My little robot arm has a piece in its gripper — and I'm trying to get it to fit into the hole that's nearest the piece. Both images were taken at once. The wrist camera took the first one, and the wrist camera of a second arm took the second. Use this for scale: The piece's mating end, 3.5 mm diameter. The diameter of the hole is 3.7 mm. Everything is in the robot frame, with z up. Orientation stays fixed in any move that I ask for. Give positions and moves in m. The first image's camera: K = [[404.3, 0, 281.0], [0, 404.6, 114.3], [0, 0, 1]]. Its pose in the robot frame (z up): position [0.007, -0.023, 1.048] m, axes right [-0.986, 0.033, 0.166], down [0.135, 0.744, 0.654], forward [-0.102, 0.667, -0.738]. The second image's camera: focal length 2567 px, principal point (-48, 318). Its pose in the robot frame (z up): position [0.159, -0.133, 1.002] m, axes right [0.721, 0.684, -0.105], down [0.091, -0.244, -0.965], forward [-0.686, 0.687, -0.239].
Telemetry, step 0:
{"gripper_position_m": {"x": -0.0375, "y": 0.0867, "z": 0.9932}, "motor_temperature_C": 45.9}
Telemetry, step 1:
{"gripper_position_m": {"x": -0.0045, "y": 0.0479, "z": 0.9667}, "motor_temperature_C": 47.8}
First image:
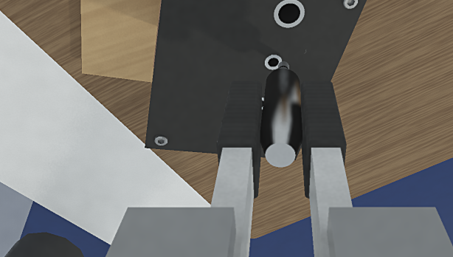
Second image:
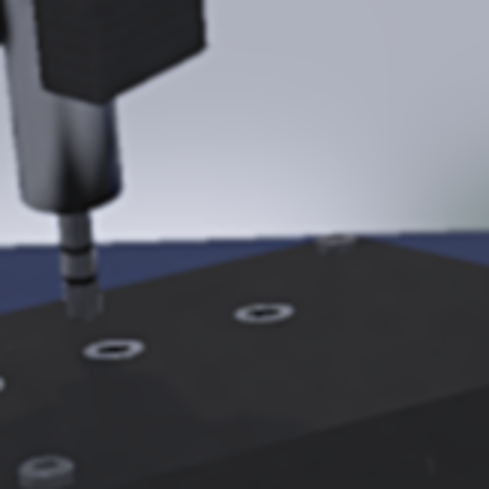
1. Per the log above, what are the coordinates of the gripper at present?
{"x": -0.0045, "y": 0.0479, "z": 0.9667}
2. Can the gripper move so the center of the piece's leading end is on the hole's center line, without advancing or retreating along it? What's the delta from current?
{"x": 0.0029, "y": 0.0007, "z": 0.0000}
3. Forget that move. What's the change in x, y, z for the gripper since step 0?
{"x": 0.0330, "y": -0.0388, "z": -0.0265}
